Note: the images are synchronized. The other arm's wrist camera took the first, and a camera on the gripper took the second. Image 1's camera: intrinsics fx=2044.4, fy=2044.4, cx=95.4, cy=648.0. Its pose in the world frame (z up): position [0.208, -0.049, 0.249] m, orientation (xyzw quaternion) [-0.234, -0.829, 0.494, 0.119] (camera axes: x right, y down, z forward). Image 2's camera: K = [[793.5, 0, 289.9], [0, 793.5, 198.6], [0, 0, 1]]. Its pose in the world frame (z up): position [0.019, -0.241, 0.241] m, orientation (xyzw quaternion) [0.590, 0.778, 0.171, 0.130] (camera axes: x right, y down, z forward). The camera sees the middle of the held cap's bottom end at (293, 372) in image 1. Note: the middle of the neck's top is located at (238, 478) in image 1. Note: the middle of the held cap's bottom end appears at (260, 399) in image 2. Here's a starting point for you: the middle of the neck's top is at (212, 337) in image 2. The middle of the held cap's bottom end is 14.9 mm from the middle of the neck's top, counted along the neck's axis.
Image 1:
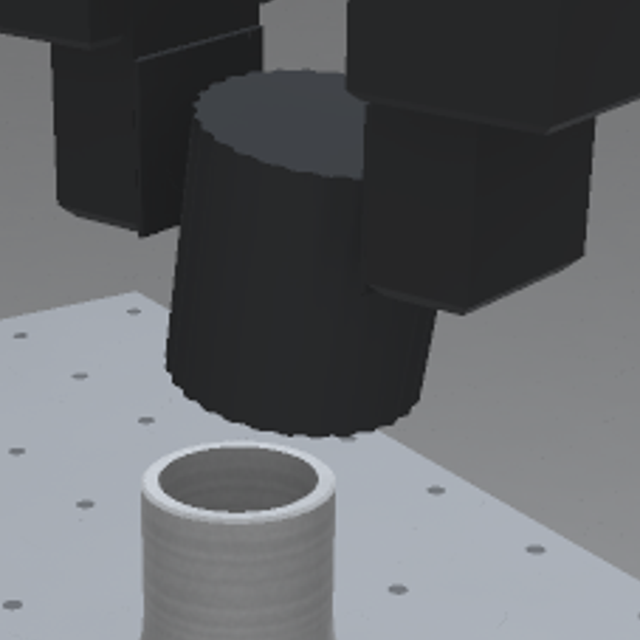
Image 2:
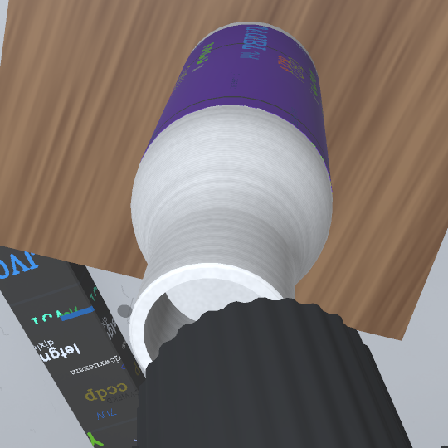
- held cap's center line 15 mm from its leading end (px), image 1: (311, 251)
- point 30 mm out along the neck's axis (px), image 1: (238, 233)
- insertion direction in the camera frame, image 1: [0.03, 0.87, 0.48]
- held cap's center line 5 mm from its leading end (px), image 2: (265, 428)
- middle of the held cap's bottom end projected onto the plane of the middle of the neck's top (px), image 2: (263, 330)
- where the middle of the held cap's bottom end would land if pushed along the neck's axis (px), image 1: (291, 491)
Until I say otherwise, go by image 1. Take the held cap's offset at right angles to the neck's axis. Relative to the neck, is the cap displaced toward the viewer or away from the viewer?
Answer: Toward the viewer
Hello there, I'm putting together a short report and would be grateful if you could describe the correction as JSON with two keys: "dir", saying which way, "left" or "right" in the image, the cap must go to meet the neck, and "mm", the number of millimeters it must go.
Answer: {"dir": "left", "mm": 6}
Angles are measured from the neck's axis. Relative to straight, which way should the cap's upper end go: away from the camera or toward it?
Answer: Its upper end should go away from the camera.
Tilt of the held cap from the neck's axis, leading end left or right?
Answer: left
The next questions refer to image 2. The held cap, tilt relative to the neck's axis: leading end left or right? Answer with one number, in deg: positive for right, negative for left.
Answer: -9.9
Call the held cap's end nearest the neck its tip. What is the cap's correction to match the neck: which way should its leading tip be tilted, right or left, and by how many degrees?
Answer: Right, 9.9 degrees
